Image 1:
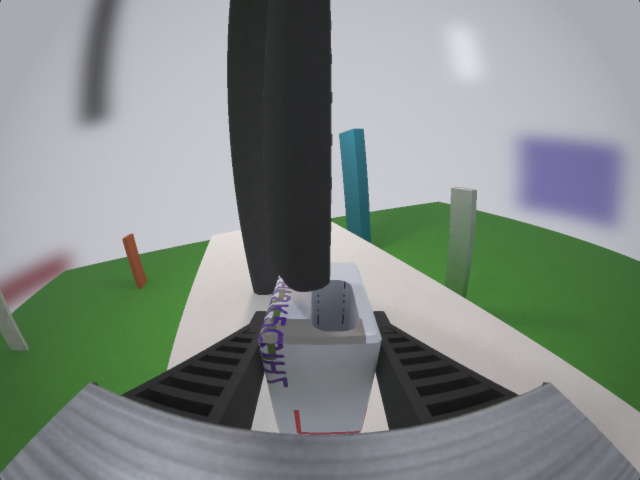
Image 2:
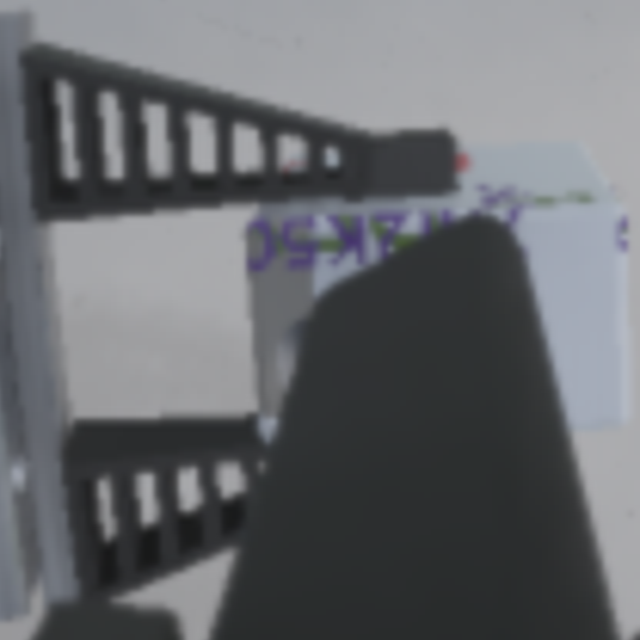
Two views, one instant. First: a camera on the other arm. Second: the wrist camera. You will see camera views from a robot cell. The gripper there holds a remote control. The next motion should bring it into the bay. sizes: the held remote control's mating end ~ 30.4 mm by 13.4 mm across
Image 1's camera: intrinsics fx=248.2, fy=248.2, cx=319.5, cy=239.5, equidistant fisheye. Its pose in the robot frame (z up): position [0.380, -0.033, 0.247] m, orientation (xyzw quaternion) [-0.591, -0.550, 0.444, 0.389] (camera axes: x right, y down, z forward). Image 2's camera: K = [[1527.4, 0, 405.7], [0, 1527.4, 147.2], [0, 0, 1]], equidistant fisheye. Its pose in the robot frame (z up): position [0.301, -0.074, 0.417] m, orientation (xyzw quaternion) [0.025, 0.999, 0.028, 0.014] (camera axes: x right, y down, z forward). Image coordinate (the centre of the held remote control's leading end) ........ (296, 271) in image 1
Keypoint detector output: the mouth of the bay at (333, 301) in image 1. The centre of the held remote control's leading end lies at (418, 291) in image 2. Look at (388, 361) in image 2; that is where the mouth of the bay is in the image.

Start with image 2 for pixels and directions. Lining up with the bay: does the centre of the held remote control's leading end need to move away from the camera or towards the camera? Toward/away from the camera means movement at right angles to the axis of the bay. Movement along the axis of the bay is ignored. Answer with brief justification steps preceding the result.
Image 2: tip at (418, 291), bay at (388, 361)
Image 1: tip at (296, 271), bay at (333, 301)
Let g be the gap along the axis, d the offset away from image 2's camera, and s the offset to the right in image 2
s ≈ 3.4 mm
In image 2 it looks -9.7 mm out along the axis: 0.29 g + 0.96 d - 0.03 s = -9.7
In image 1 it looks 9.4 mm out along the axis: 0.85 g - 0.04 d + 0.53 s = 9.4
Solving: g = 8.3 mm, d = -12.5 mm
Answer: away

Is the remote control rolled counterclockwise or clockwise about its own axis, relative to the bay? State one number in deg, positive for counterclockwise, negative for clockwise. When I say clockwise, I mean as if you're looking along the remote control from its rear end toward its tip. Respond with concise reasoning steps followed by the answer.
Across its tip, its midline runs from (327, 339) to (511, 242)
Matched to the bay, that would run from (313, 296) to (524, 286)
So it's rolled about 26° counterclockwise
Answer: 26
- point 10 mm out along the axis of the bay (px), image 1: (334, 273)
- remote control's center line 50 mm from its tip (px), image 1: (293, 112)
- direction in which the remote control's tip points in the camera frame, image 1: [0.00, 0.95, 0.30]
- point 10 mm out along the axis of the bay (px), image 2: (386, 382)
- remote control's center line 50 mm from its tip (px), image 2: (412, 410)
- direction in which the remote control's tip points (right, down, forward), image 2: [0.02, -0.15, 0.99]
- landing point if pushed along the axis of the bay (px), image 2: (419, 277)
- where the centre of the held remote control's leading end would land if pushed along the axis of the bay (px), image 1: (297, 293)
